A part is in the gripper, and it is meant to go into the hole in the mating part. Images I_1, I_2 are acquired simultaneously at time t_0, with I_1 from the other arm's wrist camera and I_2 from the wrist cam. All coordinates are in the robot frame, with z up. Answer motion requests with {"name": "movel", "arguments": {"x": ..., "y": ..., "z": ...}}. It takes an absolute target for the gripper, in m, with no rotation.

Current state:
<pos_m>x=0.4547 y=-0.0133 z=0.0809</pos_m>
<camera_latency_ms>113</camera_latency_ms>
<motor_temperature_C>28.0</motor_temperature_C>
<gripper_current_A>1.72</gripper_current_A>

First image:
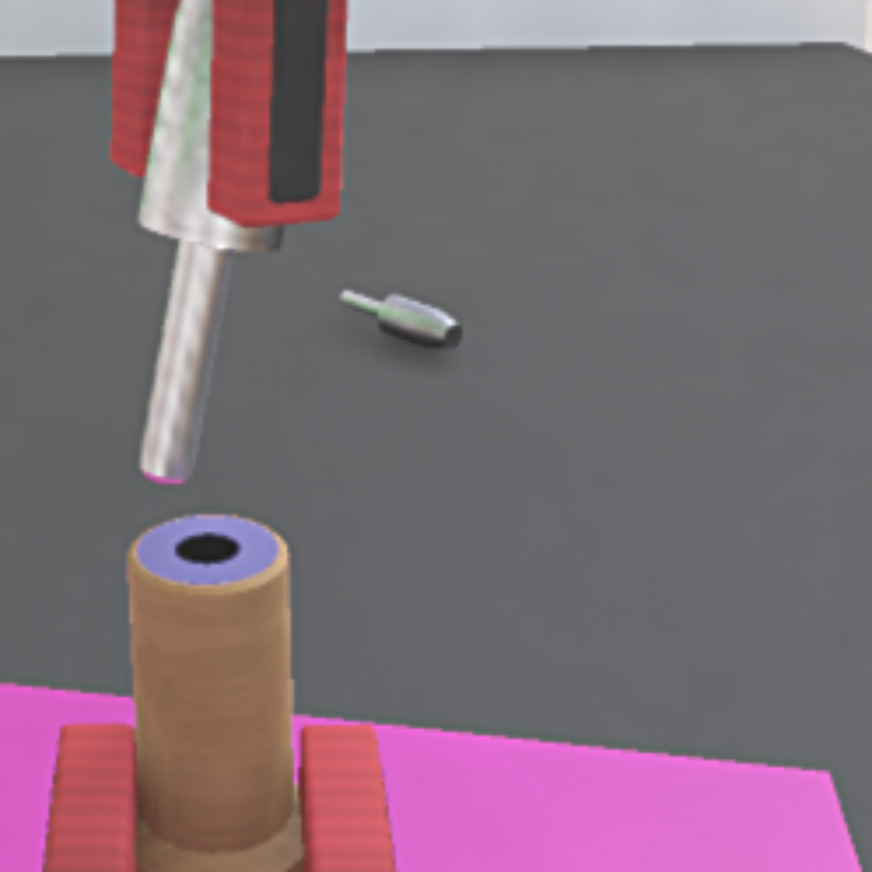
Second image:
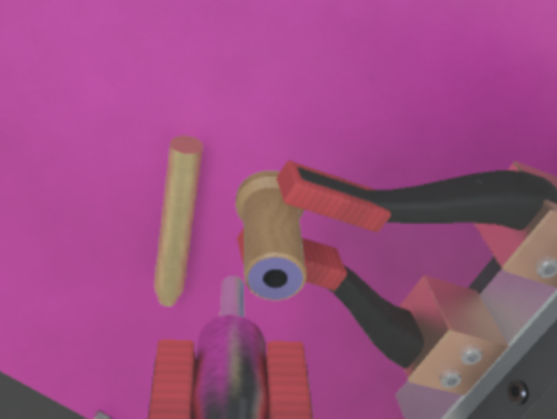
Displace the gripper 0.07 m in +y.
{"name": "movel", "arguments": {"x": 0.4547, "y": 0.0567, "z": 0.0809}}
